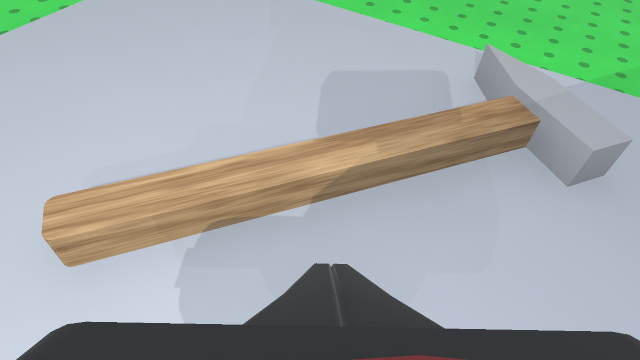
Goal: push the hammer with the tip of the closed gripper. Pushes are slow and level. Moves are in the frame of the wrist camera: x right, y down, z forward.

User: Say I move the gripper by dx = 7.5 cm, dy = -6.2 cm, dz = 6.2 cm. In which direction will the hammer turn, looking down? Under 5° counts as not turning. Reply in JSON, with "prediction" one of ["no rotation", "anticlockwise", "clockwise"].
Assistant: {"prediction": "clockwise"}

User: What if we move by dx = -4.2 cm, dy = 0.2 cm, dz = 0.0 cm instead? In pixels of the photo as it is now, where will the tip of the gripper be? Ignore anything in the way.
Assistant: (214, 278)
